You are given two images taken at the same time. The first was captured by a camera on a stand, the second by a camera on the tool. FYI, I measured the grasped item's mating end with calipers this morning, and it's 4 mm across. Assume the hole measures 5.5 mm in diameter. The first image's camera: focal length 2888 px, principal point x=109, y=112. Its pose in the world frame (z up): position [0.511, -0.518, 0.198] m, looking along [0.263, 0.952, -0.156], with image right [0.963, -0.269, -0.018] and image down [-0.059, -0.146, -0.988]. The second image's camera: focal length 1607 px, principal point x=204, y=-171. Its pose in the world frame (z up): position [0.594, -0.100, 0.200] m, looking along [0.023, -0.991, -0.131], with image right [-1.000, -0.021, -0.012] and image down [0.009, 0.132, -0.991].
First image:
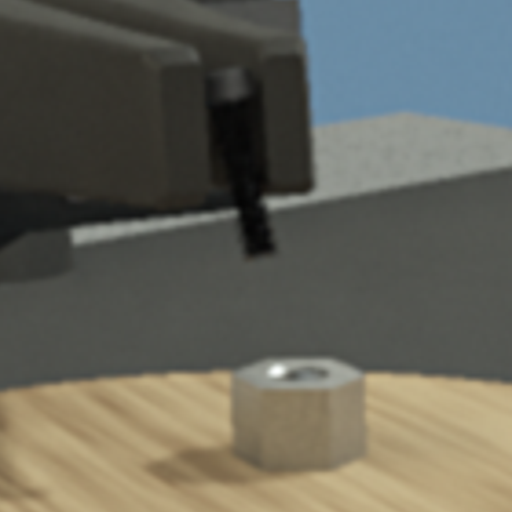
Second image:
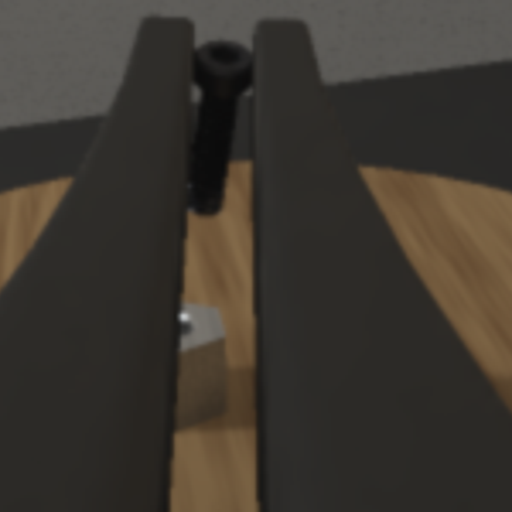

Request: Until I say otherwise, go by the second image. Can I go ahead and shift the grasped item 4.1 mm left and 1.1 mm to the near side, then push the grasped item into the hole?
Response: No. Tilt the grasped item's top 7 degrees left and 17 degrees to the far side, pivoting on its tip. Then make that move, and guide it straight in.
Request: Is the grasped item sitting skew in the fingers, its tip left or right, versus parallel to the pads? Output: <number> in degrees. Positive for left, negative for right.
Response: 6
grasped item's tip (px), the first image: x=262, y=257
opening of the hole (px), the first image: x=298, y=374
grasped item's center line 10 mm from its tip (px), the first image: x=238, y=157
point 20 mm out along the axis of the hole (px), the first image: x=296, y=174
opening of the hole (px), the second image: x=166, y=325
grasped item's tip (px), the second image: x=204, y=206
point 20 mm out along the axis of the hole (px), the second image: x=163, y=138
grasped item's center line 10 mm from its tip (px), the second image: x=215, y=125
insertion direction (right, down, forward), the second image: [0.01, 0.99, 0.13]
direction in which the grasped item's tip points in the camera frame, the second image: [-0.11, 0.90, 0.41]
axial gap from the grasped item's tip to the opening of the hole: 12.3 mm
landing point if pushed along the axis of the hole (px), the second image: x=206, y=319
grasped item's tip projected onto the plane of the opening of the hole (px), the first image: x=263, y=380
